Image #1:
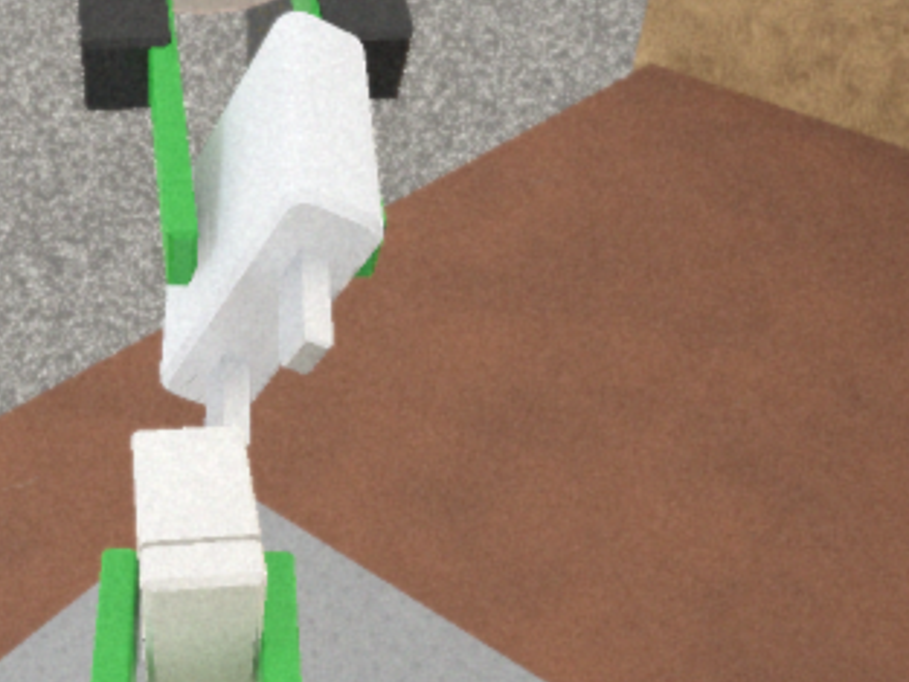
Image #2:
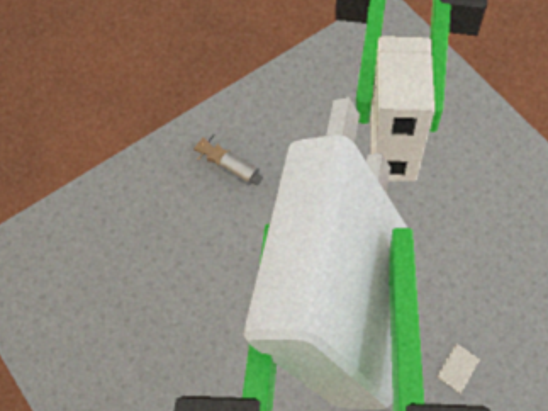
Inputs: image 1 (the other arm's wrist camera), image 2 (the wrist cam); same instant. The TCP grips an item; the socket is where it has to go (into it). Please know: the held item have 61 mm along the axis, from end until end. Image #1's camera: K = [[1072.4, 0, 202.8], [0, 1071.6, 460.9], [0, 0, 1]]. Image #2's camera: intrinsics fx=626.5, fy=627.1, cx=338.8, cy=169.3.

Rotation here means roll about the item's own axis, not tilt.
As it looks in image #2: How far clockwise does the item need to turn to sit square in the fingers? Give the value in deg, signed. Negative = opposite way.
+24

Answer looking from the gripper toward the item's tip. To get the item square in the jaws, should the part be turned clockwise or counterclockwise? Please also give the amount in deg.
clockwise, 24°

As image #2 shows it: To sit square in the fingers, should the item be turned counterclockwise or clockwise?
clockwise

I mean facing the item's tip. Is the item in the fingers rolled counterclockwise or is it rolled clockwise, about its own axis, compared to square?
clockwise

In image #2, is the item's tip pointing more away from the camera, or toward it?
away
